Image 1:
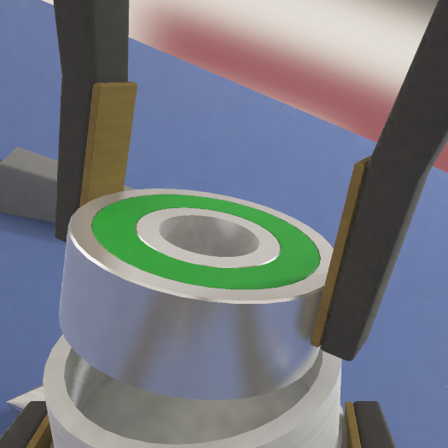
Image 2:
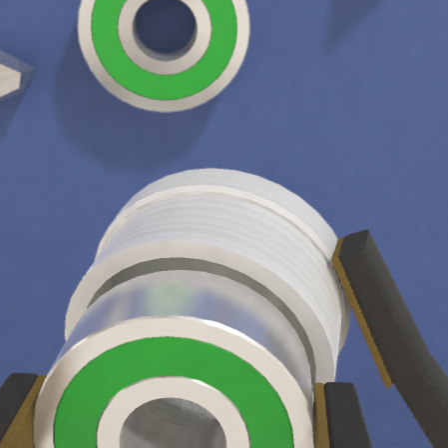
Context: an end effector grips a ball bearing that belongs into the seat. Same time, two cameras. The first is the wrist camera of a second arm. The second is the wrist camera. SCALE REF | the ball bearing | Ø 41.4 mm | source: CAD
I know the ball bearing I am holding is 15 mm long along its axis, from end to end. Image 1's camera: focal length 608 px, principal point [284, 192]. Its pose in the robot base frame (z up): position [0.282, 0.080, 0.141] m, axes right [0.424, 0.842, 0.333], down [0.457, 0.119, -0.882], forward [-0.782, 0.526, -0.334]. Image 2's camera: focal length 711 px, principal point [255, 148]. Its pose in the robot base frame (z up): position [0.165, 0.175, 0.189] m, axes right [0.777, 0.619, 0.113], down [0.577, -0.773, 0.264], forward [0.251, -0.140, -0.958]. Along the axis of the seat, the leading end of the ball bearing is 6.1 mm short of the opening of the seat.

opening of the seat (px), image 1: [196, 348]
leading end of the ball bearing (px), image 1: [194, 317]
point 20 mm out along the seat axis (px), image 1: [189, 240]
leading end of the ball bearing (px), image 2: [185, 385]
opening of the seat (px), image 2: [195, 360]
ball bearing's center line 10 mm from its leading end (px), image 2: [177, 424]
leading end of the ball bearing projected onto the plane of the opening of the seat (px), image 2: [195, 360]
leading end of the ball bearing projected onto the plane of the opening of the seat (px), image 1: [196, 348]
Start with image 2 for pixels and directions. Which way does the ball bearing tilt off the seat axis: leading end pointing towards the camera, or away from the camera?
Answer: away
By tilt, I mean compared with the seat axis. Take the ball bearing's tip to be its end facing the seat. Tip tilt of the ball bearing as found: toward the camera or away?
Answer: As found, the tip is tilted 12° away from the camera.
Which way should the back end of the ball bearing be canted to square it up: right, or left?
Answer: It should be canted left.
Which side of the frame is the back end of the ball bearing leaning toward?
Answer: Right
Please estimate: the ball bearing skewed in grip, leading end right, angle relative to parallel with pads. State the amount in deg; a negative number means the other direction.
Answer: 0
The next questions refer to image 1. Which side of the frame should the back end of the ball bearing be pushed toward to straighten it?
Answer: Left
